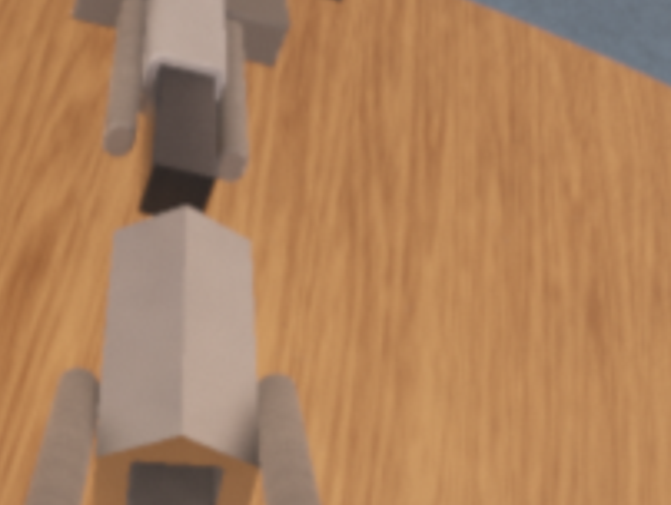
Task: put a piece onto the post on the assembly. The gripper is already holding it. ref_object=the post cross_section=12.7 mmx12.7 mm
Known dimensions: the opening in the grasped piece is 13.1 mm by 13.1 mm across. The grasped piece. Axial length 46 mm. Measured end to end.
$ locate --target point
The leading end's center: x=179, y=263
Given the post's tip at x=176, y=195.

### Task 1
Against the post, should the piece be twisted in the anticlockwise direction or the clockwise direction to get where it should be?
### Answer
clockwise
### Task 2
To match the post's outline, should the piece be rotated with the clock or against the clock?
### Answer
with
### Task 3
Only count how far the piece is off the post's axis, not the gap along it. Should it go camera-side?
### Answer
No.
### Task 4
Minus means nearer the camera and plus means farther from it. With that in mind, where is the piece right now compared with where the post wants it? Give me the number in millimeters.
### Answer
-4.5 mm
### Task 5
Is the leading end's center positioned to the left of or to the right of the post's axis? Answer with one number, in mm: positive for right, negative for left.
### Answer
+0.8
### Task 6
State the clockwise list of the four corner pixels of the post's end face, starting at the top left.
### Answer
x=152, y=162, x=218, y=178, x=199, y=227, x=136, y=213
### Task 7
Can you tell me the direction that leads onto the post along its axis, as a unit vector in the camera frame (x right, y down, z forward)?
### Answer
[0.02, -0.75, 0.66]
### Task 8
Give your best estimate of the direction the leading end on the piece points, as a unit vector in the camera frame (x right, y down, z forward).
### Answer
[0.02, -0.76, 0.65]
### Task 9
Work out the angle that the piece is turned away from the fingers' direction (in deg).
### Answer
25°
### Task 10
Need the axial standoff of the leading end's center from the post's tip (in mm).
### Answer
23.8 mm
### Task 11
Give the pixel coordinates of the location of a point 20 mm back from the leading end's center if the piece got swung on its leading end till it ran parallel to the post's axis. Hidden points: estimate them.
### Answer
x=176, y=349
